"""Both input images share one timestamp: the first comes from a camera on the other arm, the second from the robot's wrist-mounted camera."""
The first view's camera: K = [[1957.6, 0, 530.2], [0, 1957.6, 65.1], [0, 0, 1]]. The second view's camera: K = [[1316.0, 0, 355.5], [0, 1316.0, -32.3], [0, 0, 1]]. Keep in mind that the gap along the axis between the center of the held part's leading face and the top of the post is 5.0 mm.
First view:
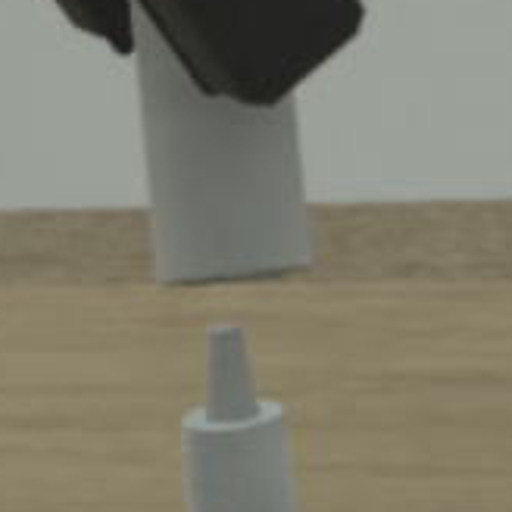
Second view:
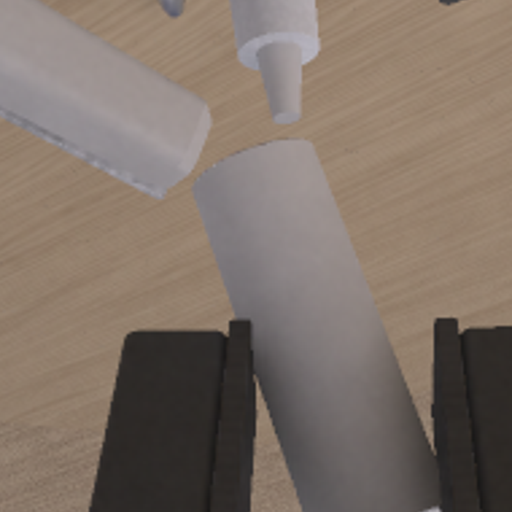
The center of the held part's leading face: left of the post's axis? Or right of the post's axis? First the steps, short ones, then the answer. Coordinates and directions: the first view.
Leading end at (235, 278), post at (223, 327)
Gap along the axis ≈ 5.0 mm
Pushed straight on, it lands at (241, 335)
Its miss has a component of 16.7 px right
Scale that way ≈ 11.71 px/mm
Offset = 16.7 / 11.71 = 1.4 mm
So: Right
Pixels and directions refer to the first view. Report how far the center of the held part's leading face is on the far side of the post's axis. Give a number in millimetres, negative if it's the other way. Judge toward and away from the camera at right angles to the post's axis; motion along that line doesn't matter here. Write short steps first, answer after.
The first view: leading end at (235, 278), post at (223, 327)
The second view: leading end at (252, 166), post at (286, 118)
Let g be the gap along the axis, d the offset away from the first view's camera, and s the offset to the right in the first view
s ≈ 1.4 mm
In the first view it looks 4.0 mm out along the axis: 0.97 g + 0.23 d = 4.0
In the second view it looks -4.1 mm across the axis (right is positive): 0.92 d - 0.4 s = -4.1
Solving: g = 5.0 mm, d = -3.8 mm
So: -3.8
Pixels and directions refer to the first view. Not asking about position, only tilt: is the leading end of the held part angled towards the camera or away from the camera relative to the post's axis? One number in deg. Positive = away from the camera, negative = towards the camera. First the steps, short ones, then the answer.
If it were straight, the held part would be seen about 78° from end-on
It's seen about 93° from end-on
Its back end leans 93 - 78 = 15° away from the camera, so its leading end points towards the camera
So: -15
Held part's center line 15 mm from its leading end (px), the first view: (218, 105)
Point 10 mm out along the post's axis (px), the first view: (212, 215)
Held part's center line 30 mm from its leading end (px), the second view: (358, 454)
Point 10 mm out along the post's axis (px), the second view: (297, 207)
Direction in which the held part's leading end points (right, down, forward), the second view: [-0.36, -0.84, 0.40]
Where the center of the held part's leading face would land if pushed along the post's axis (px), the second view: (247, 122)
